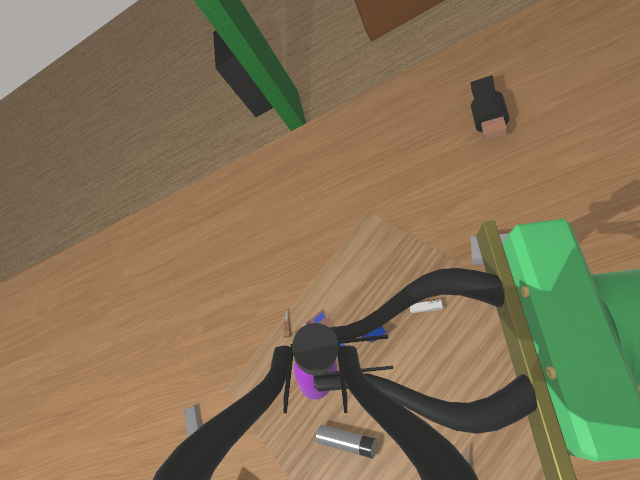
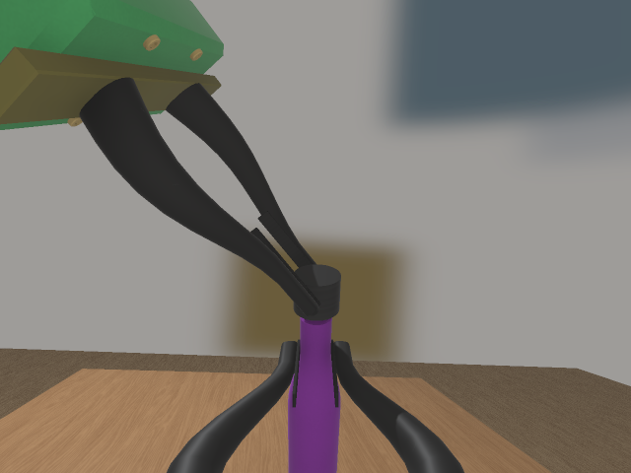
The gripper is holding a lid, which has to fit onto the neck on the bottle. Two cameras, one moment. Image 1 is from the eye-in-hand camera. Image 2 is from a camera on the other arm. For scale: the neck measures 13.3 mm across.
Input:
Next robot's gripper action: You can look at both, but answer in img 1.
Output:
It's lined up and straight, so guide it straight on.
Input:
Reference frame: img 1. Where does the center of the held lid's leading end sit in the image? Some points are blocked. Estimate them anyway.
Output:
[315, 352]
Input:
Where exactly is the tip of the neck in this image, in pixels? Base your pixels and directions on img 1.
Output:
[315, 354]
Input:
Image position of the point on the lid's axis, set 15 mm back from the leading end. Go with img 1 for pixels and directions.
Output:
[315, 346]
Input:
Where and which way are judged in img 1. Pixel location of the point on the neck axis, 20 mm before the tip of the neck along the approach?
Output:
[315, 345]
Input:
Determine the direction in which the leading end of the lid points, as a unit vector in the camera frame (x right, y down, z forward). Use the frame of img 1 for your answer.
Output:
[-0.01, 0.44, 0.90]
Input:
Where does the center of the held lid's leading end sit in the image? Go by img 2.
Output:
[316, 308]
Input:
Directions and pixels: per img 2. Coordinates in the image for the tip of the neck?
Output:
[316, 316]
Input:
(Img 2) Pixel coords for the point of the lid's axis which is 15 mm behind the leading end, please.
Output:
[317, 275]
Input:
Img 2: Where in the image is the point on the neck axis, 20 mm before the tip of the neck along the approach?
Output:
[317, 273]
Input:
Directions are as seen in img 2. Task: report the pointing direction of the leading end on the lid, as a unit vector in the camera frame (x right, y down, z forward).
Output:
[-0.02, 0.93, 0.36]
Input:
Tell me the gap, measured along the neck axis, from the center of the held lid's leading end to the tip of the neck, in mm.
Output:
4 mm
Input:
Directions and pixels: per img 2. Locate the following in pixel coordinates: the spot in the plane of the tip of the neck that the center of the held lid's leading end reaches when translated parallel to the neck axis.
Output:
[316, 316]
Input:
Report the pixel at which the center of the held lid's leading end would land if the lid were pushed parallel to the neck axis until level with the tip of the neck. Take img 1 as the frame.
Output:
[315, 354]
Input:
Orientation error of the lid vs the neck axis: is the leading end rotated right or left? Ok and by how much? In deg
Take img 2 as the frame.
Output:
0 degrees
